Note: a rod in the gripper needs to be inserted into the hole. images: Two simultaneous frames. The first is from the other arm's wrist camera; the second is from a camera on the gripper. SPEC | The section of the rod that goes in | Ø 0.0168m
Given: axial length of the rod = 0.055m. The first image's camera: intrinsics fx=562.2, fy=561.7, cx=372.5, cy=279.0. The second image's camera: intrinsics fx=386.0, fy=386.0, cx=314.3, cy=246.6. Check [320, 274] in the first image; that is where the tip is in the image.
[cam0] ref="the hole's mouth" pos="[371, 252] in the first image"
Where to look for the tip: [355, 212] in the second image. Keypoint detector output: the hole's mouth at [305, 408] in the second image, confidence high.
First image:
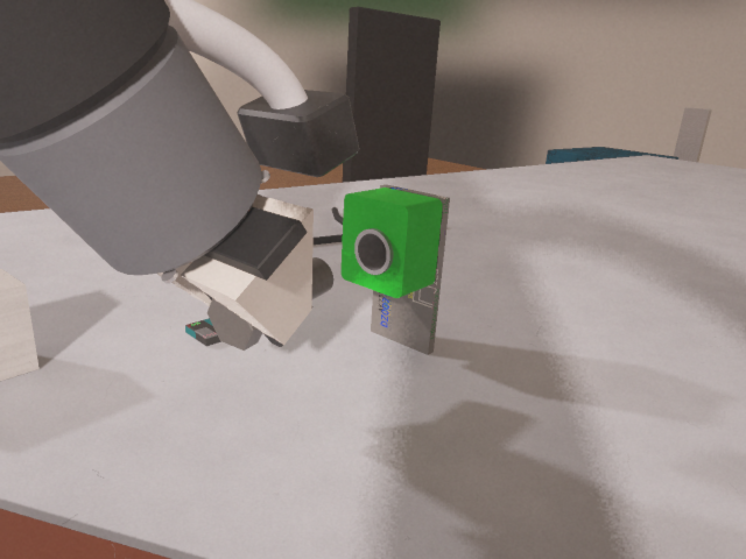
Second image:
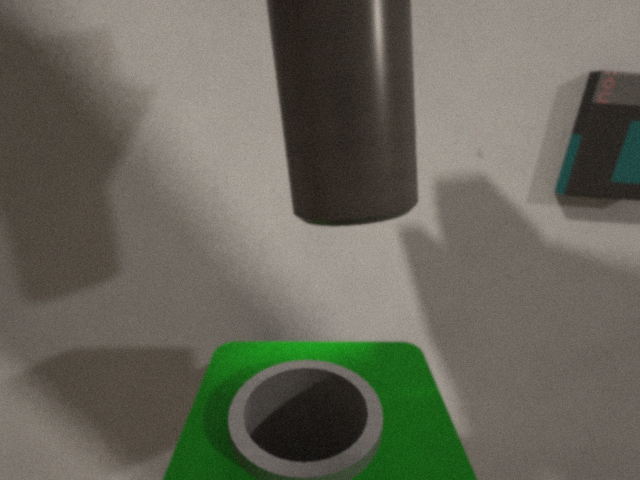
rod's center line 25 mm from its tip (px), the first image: [282, 293]
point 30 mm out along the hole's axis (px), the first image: [327, 265]
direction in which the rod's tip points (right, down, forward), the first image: [0.56, -0.33, 0.76]
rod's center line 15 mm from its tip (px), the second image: [345, 95]
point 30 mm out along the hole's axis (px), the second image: [303, 207]
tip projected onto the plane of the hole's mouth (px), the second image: [348, 376]
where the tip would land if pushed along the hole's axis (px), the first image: [360, 262]
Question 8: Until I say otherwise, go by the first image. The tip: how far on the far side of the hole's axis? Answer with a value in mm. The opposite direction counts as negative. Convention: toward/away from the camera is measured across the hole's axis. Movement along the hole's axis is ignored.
9.1
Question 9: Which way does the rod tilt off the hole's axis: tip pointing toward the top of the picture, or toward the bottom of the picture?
up
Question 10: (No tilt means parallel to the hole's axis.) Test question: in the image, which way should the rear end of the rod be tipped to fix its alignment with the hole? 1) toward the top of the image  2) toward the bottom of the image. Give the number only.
1
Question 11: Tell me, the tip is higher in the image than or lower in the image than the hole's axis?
lower
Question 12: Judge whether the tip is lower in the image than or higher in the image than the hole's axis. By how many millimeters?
3.0 mm lower
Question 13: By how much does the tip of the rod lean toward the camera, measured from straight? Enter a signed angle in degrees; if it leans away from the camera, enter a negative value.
-3°
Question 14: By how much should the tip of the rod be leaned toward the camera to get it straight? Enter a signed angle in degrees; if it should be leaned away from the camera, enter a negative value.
3°
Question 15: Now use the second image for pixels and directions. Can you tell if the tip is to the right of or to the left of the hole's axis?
right
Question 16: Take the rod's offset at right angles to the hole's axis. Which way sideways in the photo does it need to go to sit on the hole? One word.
left
